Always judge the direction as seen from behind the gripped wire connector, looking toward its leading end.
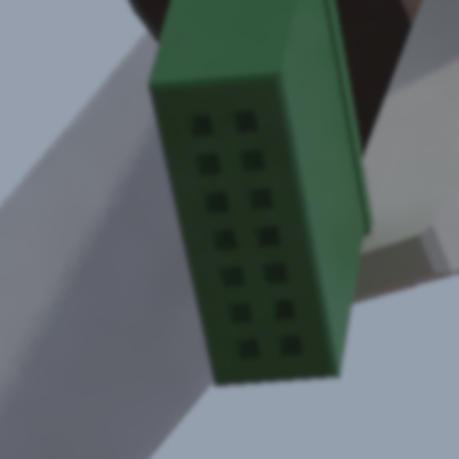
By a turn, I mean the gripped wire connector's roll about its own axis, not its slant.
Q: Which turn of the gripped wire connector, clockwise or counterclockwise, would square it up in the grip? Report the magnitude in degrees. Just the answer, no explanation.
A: clockwise, 15°
